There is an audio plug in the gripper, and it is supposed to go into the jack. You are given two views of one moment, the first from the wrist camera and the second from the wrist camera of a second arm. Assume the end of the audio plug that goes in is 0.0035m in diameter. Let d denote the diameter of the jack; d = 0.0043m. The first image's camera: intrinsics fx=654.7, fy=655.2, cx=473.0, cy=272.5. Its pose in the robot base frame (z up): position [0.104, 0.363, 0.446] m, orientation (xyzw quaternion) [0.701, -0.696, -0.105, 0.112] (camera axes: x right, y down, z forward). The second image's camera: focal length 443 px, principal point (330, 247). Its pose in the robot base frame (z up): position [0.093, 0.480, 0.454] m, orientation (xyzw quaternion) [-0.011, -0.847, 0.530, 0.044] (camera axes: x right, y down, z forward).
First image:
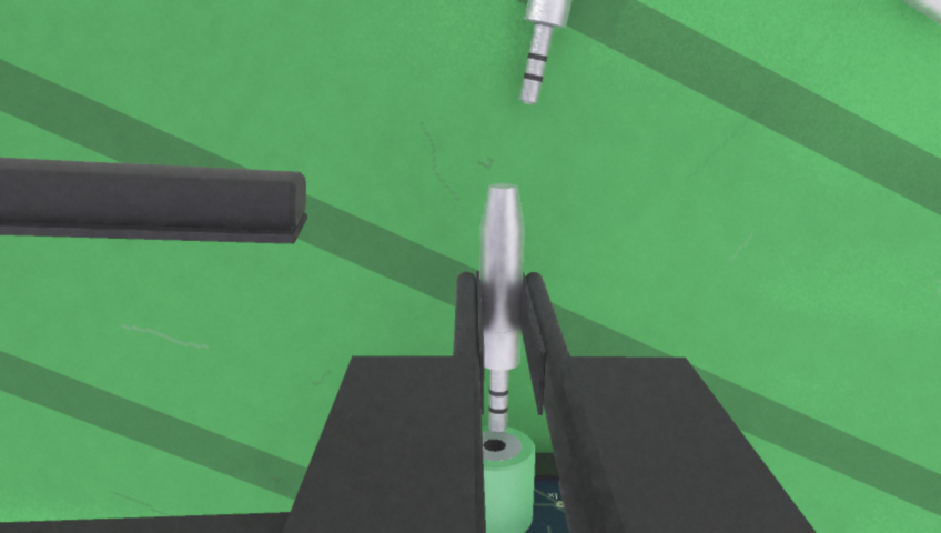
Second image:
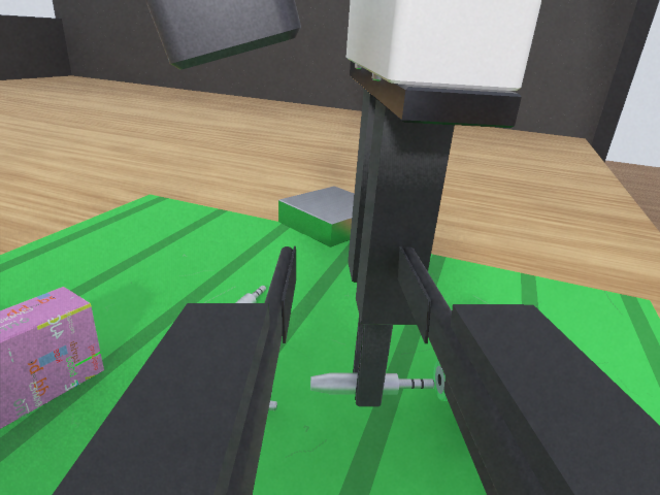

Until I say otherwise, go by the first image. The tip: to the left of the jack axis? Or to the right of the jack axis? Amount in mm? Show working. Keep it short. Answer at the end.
Tip at (497, 429), jack at (494, 445)
Gap along the axis ≈ 1.7 mm
Pushed straight in, it lands at (497, 437)
Its miss has a component of 2.9 px to the right
Scale that way ≈ 5.42 px/mm
Offset = 2.9 / 5.42 = 0.5 mm
=> 0.5 mm right
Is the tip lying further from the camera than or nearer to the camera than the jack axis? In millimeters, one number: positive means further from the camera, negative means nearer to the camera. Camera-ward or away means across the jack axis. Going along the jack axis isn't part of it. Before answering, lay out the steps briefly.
The first image: tip at (497, 429), jack at (494, 445)
The second image: tip at (433, 383), jack at (439, 379)
Let g be the gap along the axis, d the offset away from the first image's camera, and s the offset to the right in the first image
s ≈ 0.5 mm
In the first image it looks 2.8 mm out along the axis: 0.84 g + 0.53 d = 2.8
In the second image it looks 1.5 mm across the axis (down is positive): 0.7 d - 0.71 s = 1.5
Solving: g = 1.7 mm, d = 2.7 mm
=> 2.7
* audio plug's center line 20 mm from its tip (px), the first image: (500, 329)
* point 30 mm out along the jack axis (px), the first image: (497, 290)
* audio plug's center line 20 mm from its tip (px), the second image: (380, 383)
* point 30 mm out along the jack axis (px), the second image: (358, 379)
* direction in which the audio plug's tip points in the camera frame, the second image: [1.00, 0.03, 0.09]
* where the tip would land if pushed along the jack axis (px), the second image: (438, 383)
